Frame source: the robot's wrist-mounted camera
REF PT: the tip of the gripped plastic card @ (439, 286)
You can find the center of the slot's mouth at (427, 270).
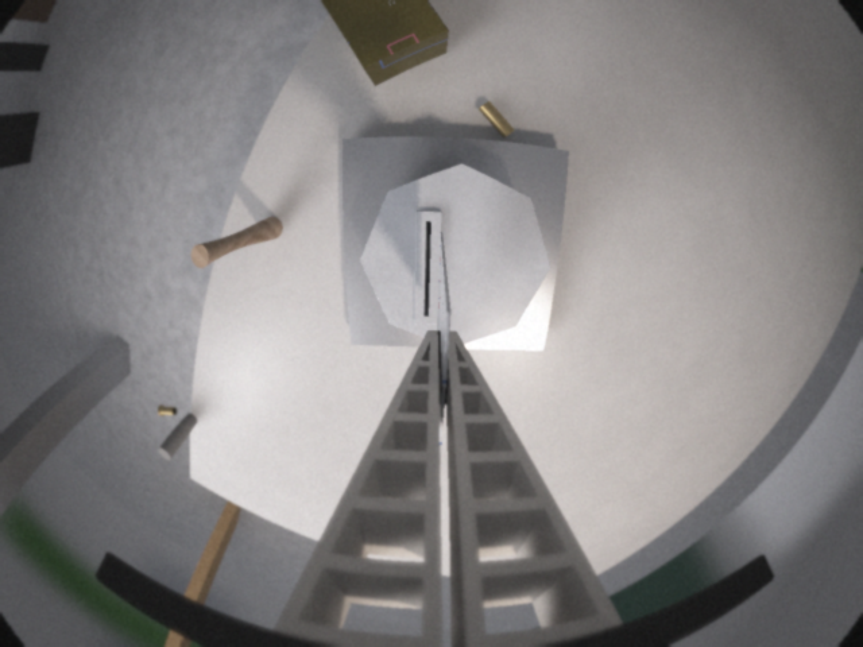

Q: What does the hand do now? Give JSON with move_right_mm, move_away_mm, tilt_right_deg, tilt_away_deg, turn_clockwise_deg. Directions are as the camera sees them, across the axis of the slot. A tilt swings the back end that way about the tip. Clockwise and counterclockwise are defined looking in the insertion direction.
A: {"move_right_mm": -6.2, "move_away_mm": -0.3, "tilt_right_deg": 0, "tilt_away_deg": -3, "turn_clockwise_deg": 0}
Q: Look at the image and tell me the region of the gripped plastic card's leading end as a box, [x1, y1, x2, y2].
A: [436, 234, 442, 332]
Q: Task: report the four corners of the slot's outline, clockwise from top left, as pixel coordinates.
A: (426, 221), (431, 221), (428, 316), (424, 316)
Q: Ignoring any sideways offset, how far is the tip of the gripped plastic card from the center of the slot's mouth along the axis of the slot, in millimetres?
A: Hard to tell from this far: about 21 to 40 mm. A closer look would help.
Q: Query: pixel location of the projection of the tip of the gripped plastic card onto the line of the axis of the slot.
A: (426, 285)
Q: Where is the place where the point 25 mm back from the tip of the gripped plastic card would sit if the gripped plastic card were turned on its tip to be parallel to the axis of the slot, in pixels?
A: (440, 305)
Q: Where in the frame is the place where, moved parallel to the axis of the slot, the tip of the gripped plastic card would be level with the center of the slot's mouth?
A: (438, 271)
